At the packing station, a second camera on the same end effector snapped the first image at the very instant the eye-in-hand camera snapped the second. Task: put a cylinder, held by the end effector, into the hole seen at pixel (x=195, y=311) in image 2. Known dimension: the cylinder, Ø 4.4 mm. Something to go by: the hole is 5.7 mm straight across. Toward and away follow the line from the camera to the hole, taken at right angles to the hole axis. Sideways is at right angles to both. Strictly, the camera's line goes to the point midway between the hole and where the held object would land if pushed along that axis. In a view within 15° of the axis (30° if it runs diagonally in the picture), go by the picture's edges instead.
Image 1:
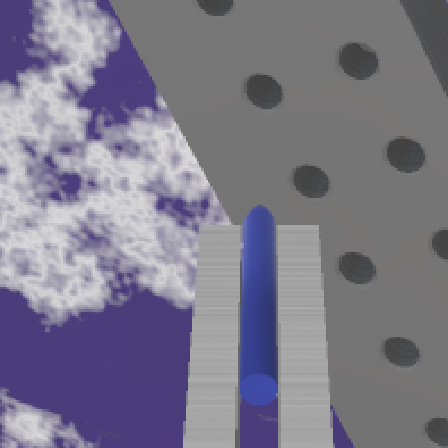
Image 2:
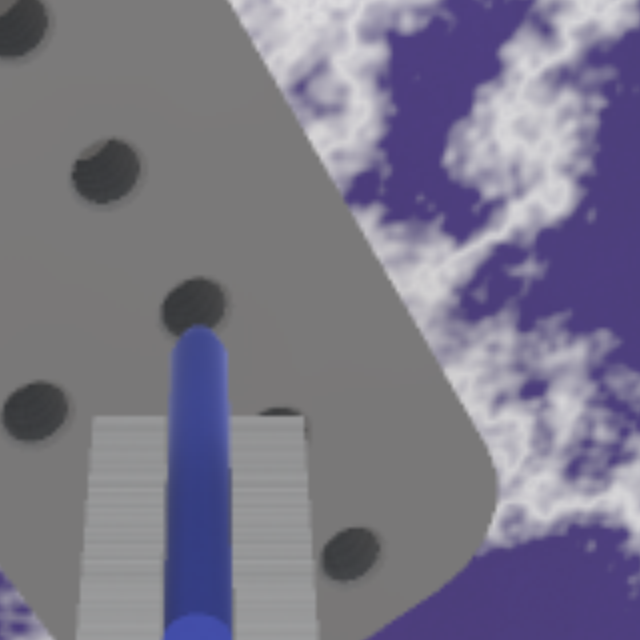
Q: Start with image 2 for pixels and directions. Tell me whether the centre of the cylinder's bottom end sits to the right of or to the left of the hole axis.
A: left

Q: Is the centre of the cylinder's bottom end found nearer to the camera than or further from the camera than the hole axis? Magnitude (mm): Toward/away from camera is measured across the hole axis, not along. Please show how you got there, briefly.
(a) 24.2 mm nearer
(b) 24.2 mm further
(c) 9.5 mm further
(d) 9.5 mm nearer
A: Image 2: tip at (199, 340), hole at (195, 311)
Image 1: tip at (259, 213), hole at (262, 93)
Let g be the gap along the axis, d the offset away from image 2's camera, and s the offset to the right in image 2
s ≈ -1.0 mm
In image 2 it looks 2.0 mm out along the axis: 0.56 g + 0.83 d = 2.0
In image 1 it looks 13.7 mm out along the axis: 0.57 g - 0.46 d + 0.68 s = 13.7
Solving: g = 17.6 mm, d = -9.5 mm
So: d

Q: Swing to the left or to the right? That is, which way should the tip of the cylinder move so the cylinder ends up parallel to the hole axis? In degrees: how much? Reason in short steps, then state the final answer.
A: Tip at (199, 340)
30 mm back along its center line: (197, 591)
If it were straight, that would be at (342, 565)
The difference has a component of 135.2 px to the left
At about 15.6 px/mm, that's 135.2 / 15.6 = 8.7 mm
Its tail end leans asin(8.7 / 30) = 17° that way, so its tip points to the right
So: 17° left
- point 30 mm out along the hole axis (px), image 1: (188, 208)
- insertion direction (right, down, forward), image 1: [0.31, -0.40, 0.86]
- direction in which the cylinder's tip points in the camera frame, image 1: [0.00, -0.39, 0.92]
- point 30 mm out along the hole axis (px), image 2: (321, 506)
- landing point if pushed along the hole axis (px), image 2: (133, 237)
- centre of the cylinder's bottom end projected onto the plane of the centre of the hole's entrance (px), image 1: (297, 146)
